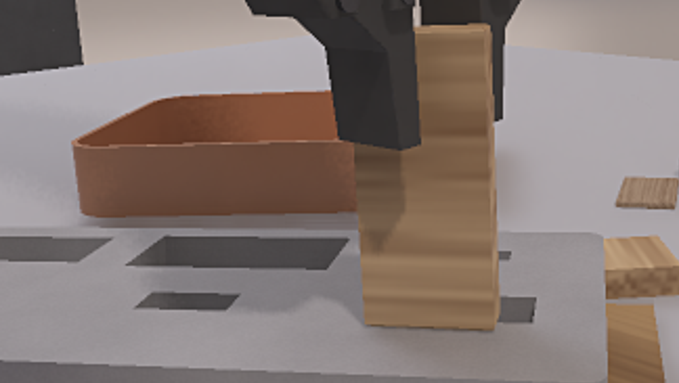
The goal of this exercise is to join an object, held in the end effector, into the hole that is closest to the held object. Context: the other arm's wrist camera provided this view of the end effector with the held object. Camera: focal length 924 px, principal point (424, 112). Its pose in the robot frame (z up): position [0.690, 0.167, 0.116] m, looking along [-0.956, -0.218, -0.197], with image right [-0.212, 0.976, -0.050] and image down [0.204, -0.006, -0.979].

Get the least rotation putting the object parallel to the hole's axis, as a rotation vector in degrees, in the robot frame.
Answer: [0, 1, 0]

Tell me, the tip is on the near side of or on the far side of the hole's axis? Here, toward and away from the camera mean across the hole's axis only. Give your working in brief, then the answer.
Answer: Tip at (433, 320), hole at (461, 308)
Gap along the axis ≈ 0.2 mm
Pushed straight in, it lands at (433, 321)
Its miss has a component of 12.3 px to the near side
Scale that way ≈ 1.84 px/mm
Offset = 12.3 / 1.84 = 6.7 mm
Answer: near side

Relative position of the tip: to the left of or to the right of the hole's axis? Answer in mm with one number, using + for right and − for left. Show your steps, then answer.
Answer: Tip at (433, 320), hole at (461, 308)
Gap along the axis ≈ 0.2 mm
Pushed straight in, it lands at (433, 321)
Its miss has a component of 28.6 px left
Scale that way ≈ 4.45 px/mm
Offset = 28.6 / 4.45 = 6.4 mm
Answer: -6.4

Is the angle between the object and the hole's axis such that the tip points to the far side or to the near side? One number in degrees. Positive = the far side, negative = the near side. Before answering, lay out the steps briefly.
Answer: If it were straight, the object would be seen about 66° from end-on
It's seen about 67° from end-on
Its top leans 67 - 66 = 1° to the far side, so its tip points to the near side
Answer: -1

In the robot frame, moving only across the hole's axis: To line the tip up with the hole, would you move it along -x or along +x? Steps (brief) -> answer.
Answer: Move right ≈ 6.4 mm, along [-0.21, 0.98, 0.00]
Move to the far side ≈ 6.7 mm, along [-0.98, -0.21, 0.00]
x: 6.4 × -0.21 + 6.7 × -0.98 = -7.9 mm
Answer: -x

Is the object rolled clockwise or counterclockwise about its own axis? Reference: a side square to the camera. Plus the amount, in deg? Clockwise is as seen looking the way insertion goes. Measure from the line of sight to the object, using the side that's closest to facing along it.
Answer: clockwise, 12°

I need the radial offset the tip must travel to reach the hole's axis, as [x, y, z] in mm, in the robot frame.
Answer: [-7.9, 4.9, 0.0]

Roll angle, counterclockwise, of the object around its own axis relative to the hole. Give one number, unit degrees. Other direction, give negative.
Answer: -2

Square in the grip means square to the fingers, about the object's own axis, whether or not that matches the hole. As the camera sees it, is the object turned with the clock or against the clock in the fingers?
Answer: against

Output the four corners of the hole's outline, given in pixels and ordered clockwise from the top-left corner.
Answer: (395, 294), (536, 297), (532, 323), (382, 319)

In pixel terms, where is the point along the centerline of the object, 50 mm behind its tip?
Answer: (422, 98)

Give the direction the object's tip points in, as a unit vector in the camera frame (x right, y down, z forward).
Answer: [0.05, 0.98, 0.18]

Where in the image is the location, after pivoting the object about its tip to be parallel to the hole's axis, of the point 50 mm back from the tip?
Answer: (421, 98)
